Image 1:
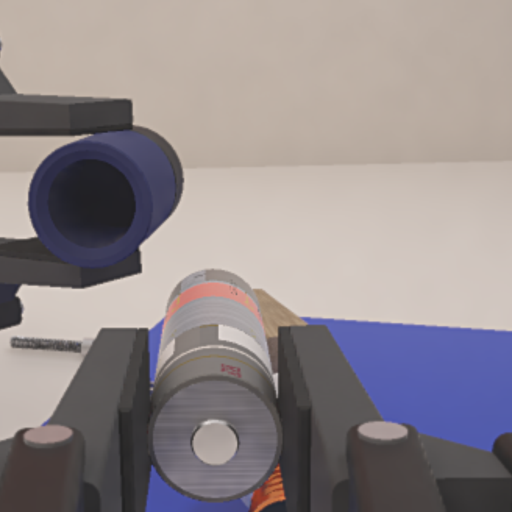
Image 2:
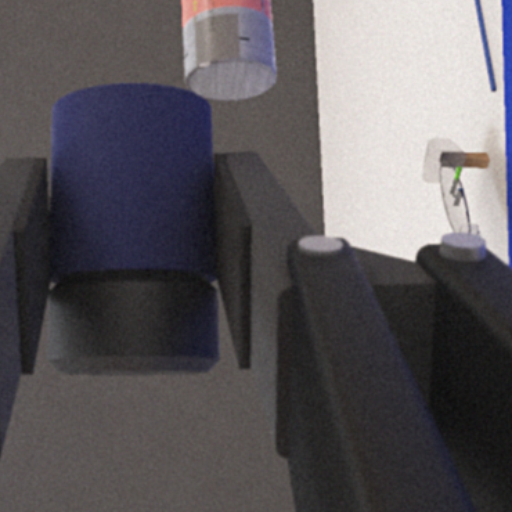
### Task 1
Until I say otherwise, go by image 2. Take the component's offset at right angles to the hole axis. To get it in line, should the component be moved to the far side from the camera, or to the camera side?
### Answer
To the camera side, 28 mm.

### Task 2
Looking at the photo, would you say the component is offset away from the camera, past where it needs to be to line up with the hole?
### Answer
Yes

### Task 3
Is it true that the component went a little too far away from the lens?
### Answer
Yes

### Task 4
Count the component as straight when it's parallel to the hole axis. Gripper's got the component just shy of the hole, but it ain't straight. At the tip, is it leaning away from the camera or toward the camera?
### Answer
Toward

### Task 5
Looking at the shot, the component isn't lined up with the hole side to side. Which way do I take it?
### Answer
Left

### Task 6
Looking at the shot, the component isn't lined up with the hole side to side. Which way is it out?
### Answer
Right

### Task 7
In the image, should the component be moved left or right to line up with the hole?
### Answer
Left
